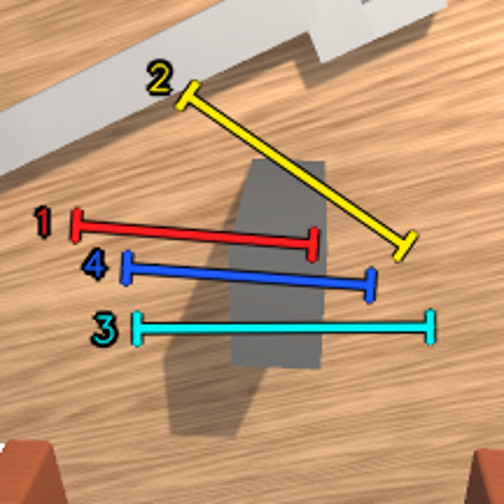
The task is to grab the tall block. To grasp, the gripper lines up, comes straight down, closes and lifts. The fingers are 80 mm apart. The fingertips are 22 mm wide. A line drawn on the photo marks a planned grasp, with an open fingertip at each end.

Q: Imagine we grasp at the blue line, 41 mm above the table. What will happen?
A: It's held firmly, and lifts cleanly.
